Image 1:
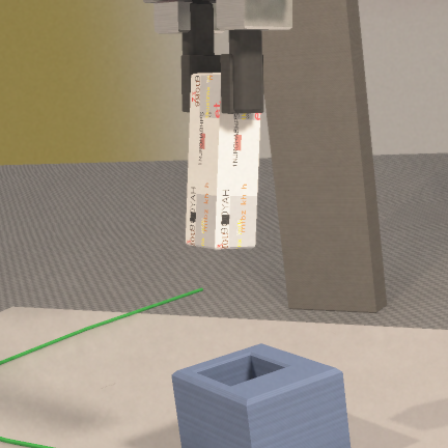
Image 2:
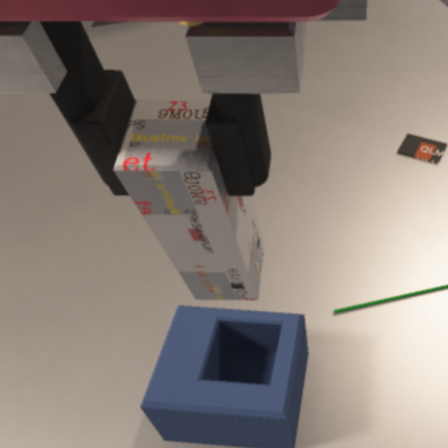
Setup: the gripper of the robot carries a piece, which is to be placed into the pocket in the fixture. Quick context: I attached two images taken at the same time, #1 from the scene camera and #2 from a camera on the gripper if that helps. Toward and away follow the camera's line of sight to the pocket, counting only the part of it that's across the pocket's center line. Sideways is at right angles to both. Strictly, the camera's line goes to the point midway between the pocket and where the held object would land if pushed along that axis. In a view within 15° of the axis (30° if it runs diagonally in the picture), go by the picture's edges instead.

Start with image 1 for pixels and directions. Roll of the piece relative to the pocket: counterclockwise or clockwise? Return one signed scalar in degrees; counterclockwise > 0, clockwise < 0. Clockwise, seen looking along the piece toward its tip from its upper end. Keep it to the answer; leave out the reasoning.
4
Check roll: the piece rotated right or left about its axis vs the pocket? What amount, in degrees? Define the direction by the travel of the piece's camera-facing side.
Right, 4°
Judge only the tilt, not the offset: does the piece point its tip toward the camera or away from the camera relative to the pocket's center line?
Toward
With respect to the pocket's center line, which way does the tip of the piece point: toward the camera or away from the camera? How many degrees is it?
Toward, 7°
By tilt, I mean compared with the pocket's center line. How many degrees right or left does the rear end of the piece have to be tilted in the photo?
9° left.
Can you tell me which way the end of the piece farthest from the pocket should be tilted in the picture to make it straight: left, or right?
Left
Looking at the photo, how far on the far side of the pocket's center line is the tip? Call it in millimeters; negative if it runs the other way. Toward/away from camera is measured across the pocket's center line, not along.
3
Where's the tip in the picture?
(220, 246)
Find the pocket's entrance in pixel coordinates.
(241, 368)
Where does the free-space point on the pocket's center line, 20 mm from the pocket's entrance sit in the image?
(235, 324)
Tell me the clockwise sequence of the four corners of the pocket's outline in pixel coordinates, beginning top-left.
(195, 370), (249, 352), (287, 365), (231, 385)
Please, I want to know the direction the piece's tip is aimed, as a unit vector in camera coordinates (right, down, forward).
[-0.04, 1.00, 0.09]
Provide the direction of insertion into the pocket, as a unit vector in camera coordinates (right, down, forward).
[0.11, 0.97, 0.22]
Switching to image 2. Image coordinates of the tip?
(231, 273)
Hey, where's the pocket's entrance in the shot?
(243, 349)
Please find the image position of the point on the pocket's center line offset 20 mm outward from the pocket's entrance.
(235, 324)
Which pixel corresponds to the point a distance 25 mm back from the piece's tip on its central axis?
(216, 236)
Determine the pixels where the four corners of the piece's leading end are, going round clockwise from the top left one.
(208, 248), (262, 249), (256, 299), (199, 298)
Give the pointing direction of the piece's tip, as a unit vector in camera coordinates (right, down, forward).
[-0.01, 0.51, 0.86]
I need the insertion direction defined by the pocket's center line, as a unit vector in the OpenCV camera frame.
[-0.01, 0.68, 0.73]
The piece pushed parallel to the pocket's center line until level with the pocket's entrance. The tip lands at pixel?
(252, 350)
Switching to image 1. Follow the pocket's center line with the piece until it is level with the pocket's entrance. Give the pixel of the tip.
(235, 366)
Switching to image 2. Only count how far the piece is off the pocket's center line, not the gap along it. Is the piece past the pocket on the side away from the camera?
No
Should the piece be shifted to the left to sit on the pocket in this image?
Yes
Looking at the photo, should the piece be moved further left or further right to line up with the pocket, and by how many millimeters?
Further left, 4 mm
